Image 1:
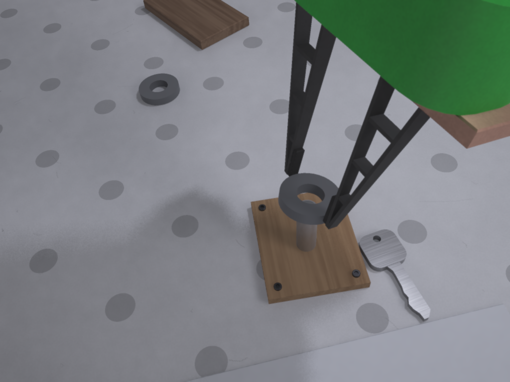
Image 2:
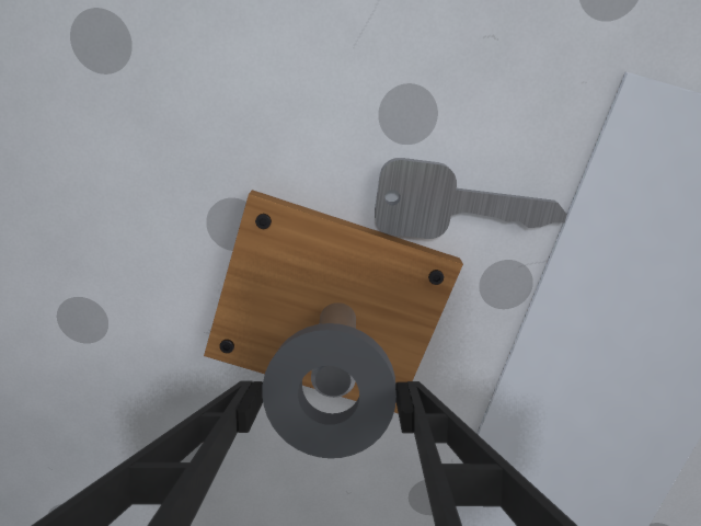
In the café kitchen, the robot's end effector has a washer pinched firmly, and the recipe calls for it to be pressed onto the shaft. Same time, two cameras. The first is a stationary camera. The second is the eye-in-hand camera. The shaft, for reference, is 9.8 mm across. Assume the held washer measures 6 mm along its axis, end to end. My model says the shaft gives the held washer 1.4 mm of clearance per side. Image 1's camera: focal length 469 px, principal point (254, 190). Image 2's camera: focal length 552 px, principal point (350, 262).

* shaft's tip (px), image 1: (307, 207)
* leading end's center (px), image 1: (308, 202)
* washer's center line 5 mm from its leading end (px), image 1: (310, 194)
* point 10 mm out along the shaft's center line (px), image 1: (307, 193)
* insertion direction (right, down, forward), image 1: [0.07, 0.62, 0.78]
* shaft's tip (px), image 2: (333, 380)
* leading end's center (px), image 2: (331, 385)
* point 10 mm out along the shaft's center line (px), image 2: (330, 407)
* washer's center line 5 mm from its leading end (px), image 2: (328, 394)
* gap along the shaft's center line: 2.9 mm
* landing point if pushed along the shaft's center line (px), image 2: (332, 378)
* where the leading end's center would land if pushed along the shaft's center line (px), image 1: (308, 206)
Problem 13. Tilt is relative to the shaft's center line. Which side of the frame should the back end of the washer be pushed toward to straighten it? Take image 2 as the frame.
Right
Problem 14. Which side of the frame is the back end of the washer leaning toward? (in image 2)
Left
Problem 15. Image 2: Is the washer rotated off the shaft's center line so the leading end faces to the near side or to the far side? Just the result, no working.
far side
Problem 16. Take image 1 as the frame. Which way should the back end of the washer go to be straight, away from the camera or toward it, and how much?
Toward the camera, 9 degrees.
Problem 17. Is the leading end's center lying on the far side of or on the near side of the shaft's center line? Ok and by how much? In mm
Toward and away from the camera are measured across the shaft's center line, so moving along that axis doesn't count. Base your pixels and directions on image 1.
far side, 0.5 mm
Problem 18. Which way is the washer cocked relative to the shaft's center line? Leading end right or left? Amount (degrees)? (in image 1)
left, 8°
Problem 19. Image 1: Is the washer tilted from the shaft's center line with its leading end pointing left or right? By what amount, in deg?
left, 8°
